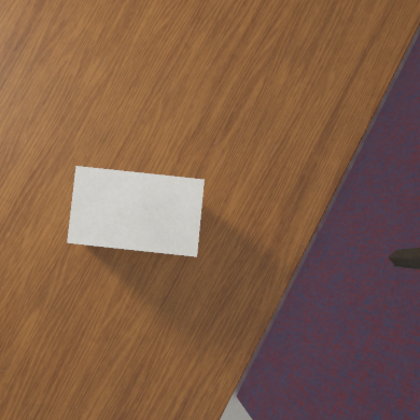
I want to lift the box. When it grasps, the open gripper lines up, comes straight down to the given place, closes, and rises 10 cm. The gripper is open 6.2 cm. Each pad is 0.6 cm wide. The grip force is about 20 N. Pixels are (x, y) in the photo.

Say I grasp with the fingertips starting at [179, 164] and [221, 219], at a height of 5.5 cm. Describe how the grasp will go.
A finger catches its edge, and pushes it aside.
